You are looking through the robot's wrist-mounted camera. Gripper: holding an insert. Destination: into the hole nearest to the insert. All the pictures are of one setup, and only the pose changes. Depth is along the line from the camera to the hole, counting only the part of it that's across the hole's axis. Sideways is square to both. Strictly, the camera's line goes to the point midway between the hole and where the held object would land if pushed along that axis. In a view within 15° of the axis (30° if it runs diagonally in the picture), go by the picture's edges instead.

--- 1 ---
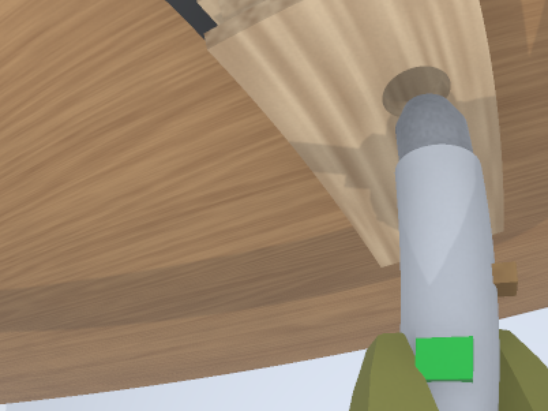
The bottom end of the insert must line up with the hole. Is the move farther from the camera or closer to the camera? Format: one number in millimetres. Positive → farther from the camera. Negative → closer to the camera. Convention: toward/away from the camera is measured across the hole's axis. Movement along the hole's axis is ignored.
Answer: -2

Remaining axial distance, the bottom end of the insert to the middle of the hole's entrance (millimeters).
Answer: 3 mm

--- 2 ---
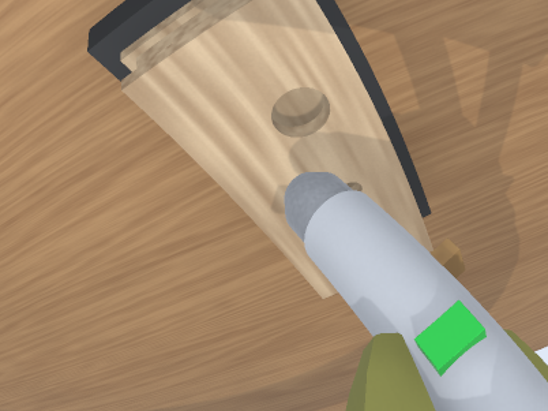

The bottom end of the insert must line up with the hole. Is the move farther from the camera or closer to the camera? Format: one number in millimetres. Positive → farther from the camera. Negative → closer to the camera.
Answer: -2

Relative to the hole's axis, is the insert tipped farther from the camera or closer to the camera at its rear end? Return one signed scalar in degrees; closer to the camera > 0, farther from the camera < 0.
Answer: 7

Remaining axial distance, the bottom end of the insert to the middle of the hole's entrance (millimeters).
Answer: 24 mm

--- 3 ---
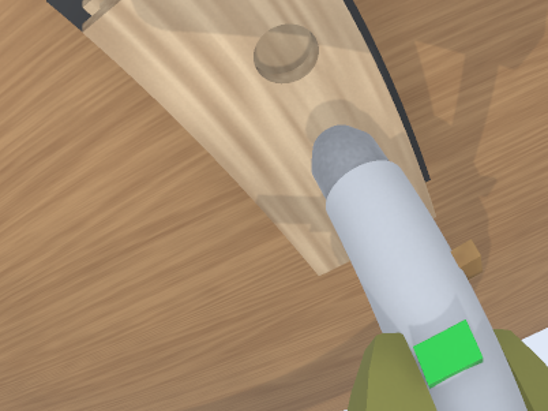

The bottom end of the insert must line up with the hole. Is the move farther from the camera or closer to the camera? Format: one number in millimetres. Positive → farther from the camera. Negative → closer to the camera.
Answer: -12

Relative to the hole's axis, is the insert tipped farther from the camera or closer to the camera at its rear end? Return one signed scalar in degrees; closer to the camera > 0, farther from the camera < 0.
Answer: -4

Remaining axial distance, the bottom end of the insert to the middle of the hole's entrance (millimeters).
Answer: 20 mm

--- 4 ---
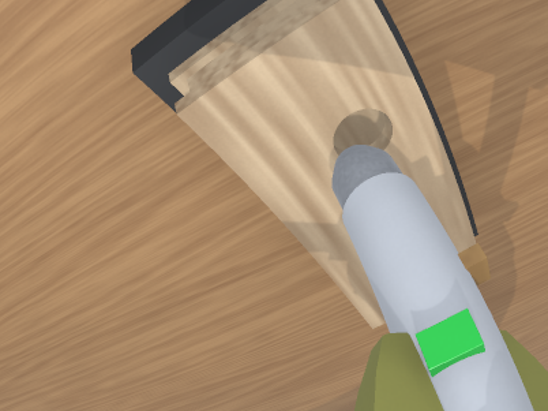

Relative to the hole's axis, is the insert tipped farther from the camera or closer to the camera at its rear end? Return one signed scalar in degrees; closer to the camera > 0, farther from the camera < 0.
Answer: 2

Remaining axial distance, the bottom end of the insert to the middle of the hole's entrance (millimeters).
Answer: 9 mm

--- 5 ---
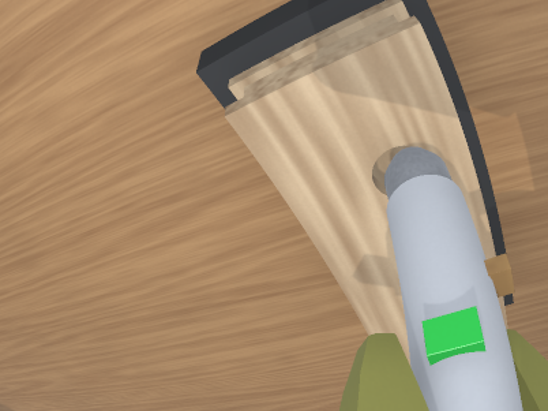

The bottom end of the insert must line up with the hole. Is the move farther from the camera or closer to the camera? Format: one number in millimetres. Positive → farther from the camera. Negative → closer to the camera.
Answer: 4

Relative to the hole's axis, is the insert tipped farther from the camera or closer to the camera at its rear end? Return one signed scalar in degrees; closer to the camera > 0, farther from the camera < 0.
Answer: 0

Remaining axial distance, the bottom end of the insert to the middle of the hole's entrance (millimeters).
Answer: 3 mm

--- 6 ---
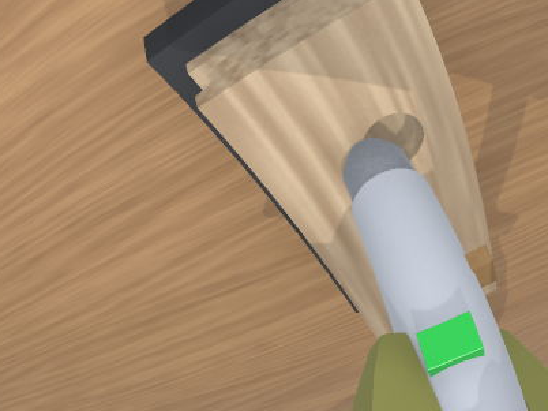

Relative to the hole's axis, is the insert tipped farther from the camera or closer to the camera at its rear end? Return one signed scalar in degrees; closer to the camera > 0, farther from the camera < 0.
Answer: 2

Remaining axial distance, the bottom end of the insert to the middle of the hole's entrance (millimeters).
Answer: 0 mm
